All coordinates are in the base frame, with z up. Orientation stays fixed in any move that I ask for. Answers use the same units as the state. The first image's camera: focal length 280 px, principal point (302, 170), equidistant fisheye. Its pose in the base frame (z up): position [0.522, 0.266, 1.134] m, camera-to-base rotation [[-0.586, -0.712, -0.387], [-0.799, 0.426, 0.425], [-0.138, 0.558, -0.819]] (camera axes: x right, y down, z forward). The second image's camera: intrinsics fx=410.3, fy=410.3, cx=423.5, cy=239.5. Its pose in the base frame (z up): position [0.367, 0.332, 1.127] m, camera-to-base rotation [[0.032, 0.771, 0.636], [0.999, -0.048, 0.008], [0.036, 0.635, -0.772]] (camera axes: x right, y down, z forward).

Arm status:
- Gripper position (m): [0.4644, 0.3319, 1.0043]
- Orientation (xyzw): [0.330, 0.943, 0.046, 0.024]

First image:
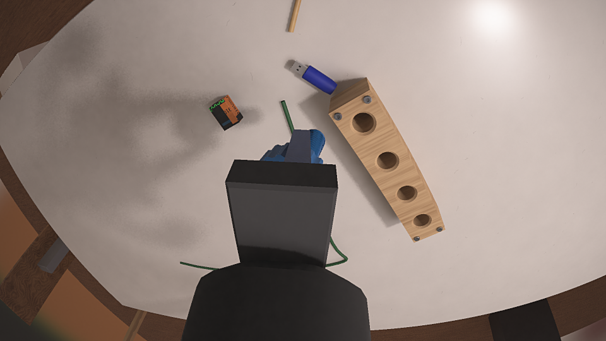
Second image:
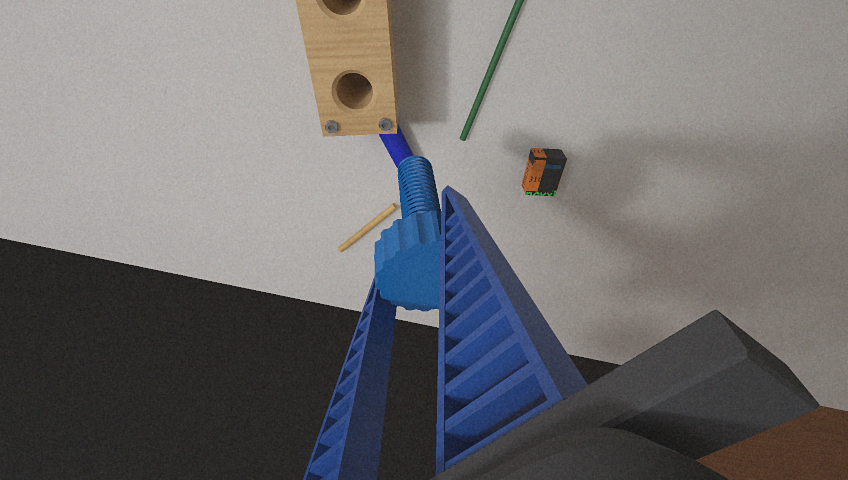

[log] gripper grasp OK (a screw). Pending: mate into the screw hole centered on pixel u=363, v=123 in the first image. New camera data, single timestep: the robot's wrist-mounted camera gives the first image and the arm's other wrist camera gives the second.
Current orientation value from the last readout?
[0.330, 0.943, 0.046, 0.024]
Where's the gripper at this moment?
[0.4644, 0.3319, 1.0043]
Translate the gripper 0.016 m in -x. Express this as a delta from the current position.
[-0.0160, 0.0000, 0.0000]
